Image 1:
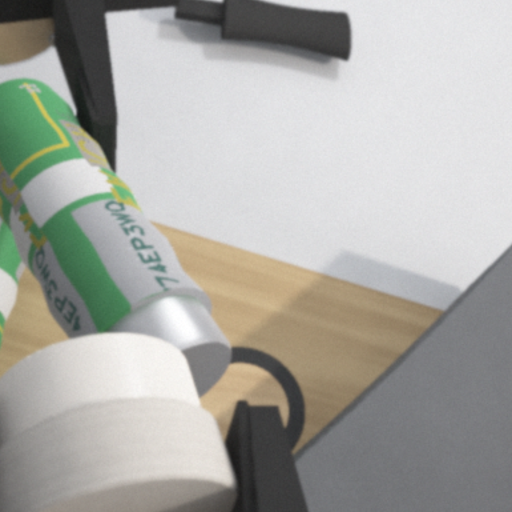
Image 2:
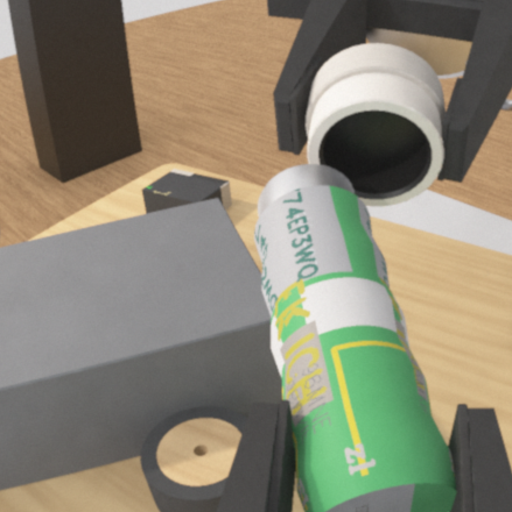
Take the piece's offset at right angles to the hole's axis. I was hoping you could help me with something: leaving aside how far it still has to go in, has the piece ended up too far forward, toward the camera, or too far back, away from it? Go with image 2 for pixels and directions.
back
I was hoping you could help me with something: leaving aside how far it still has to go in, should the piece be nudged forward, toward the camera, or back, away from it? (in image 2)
forward
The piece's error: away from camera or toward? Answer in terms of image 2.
Away from the camera.
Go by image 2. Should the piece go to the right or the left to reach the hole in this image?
The right
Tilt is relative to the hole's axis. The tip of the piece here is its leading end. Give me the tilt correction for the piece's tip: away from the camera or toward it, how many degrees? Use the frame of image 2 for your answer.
Toward the camera, 2°
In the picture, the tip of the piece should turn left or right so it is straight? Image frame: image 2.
right
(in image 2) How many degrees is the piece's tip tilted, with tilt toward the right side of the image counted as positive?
-14°
